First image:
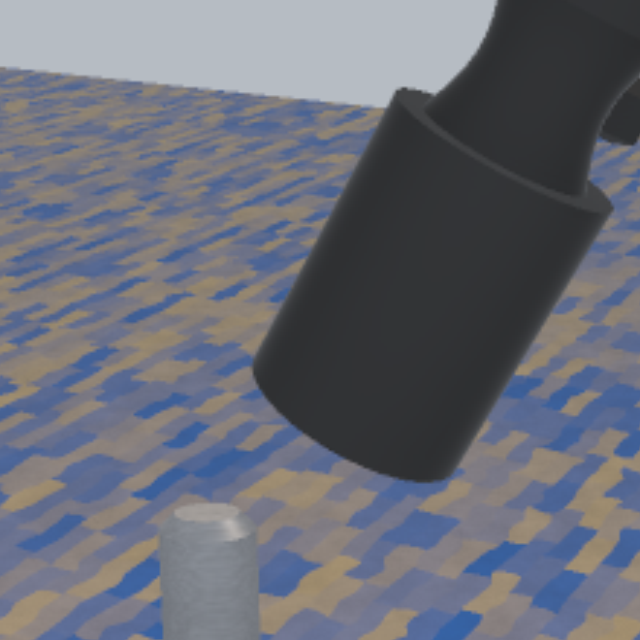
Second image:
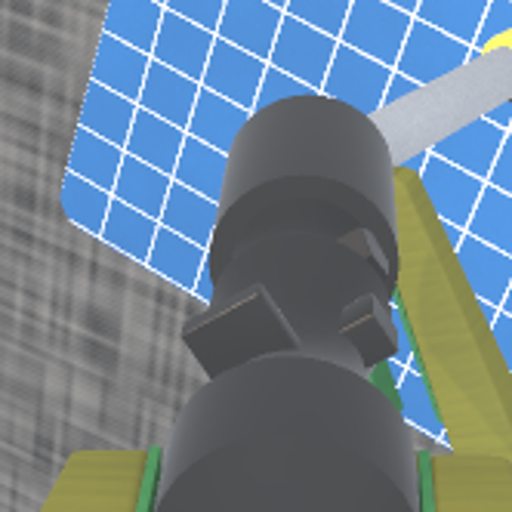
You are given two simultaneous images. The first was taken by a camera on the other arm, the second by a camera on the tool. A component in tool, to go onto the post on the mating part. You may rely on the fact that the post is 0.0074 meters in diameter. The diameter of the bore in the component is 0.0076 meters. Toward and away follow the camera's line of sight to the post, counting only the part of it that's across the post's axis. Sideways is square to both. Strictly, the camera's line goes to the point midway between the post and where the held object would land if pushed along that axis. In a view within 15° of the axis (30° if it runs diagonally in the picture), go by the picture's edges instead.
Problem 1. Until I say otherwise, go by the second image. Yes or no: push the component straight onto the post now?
No. Swing the component's back end 18° toward the top of the picture and 25° away from the viewer, pivoting on its leading end. Move the component 0.8 mm toward the bottom of the picture and 11.9 mm away from the viewer. Then guide it straight on.
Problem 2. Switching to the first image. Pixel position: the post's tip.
(206, 512)
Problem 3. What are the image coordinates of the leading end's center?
(353, 415)
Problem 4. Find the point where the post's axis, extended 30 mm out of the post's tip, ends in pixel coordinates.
(191, 100)
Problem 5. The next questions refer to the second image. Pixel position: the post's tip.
(266, 205)
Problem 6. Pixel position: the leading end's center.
(309, 172)
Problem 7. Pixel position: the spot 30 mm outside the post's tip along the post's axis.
(98, 299)
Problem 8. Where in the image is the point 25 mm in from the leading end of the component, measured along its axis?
(303, 272)
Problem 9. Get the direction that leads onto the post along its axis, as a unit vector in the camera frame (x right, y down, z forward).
[0.52, -0.25, 0.82]
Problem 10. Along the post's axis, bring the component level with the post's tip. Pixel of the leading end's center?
(338, 156)
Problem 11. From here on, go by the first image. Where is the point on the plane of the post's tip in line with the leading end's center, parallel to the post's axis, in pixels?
(354, 492)
